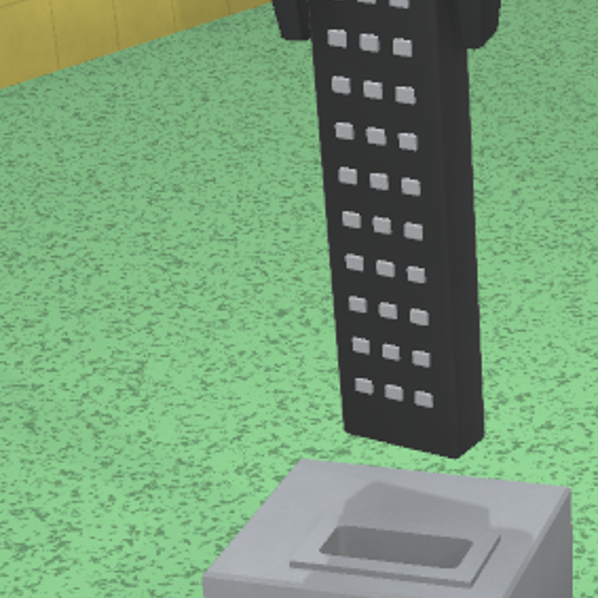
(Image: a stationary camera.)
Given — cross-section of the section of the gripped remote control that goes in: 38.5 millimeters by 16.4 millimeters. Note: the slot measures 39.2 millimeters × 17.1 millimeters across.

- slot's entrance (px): [396, 546]
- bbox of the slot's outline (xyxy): [316, 524, 475, 569]
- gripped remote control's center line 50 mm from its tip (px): [403, 268]
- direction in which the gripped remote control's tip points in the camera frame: [0.03, 0.86, 0.52]
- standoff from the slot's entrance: 16.0 mm
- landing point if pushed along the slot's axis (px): [416, 487]

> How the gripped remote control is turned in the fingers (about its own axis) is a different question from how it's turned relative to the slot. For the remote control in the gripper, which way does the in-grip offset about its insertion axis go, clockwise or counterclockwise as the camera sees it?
clockwise

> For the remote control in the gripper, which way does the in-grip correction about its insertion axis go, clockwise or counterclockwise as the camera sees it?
counterclockwise

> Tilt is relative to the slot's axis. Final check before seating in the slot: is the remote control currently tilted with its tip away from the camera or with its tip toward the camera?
It is tilted with its tip 2° away from the camera.

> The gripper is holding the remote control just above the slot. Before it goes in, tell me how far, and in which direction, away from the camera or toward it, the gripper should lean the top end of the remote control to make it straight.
2 degrees, away from the camera

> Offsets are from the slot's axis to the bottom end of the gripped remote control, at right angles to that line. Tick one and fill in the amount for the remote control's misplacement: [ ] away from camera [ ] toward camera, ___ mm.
Away from camera, 35.0 mm

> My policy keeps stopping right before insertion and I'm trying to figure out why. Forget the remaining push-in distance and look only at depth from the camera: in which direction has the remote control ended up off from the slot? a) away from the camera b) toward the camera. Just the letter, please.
a

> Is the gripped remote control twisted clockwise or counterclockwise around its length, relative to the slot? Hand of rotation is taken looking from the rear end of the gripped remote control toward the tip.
clockwise
